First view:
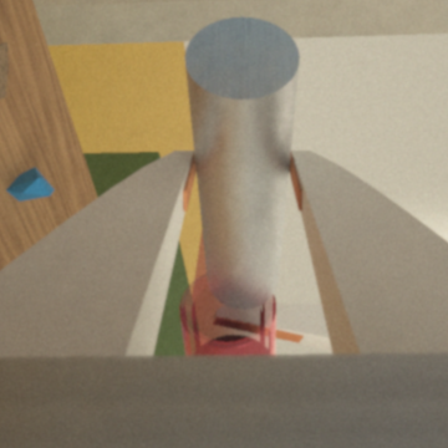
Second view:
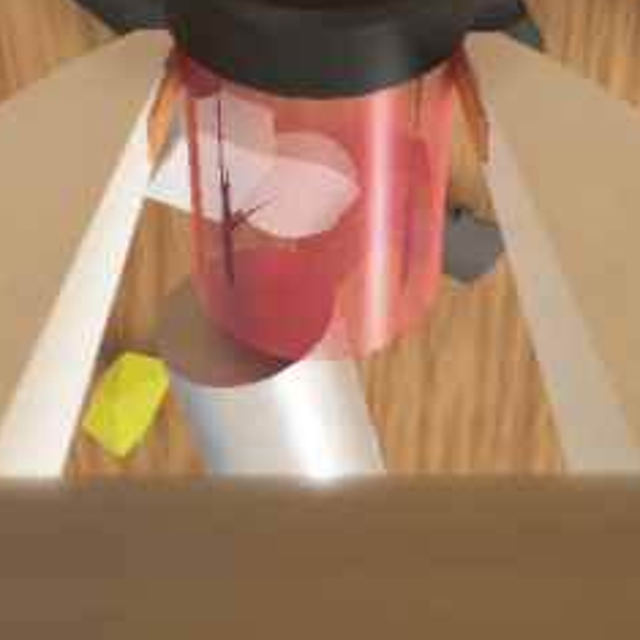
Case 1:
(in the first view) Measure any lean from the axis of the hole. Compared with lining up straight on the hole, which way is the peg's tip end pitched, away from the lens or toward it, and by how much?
Away from the lens, 12°
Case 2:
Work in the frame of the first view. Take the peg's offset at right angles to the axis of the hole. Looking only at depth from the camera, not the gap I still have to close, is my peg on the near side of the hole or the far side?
It's on the far side.
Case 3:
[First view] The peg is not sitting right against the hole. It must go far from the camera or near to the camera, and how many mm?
Near to the camera, by 8.1 mm.
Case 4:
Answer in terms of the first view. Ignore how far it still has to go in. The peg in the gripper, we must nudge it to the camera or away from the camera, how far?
To the camera, 8.1 mm.
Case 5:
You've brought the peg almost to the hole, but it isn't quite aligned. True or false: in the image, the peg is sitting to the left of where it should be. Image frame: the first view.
False
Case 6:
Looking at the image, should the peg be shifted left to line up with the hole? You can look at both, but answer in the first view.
Yes
